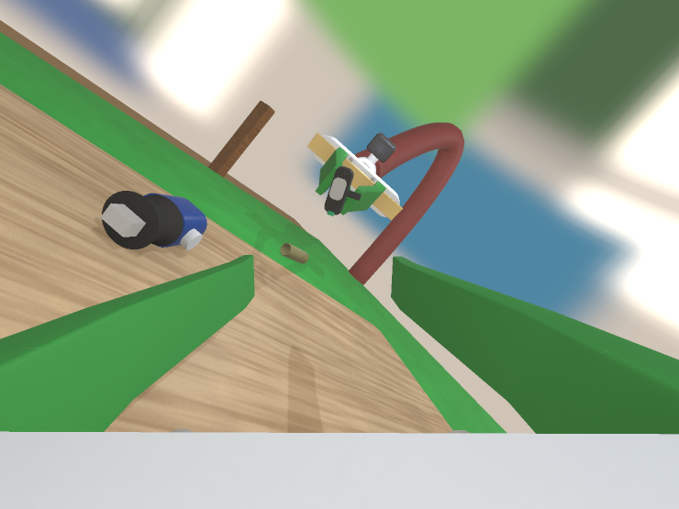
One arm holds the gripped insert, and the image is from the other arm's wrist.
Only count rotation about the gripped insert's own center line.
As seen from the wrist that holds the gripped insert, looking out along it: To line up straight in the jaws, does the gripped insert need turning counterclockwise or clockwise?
counterclockwise
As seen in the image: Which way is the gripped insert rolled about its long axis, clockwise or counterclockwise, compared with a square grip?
counterclockwise
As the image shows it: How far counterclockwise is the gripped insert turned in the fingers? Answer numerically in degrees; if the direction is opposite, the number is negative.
22
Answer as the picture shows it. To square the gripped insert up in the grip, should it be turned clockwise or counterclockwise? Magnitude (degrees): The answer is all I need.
22° clockwise
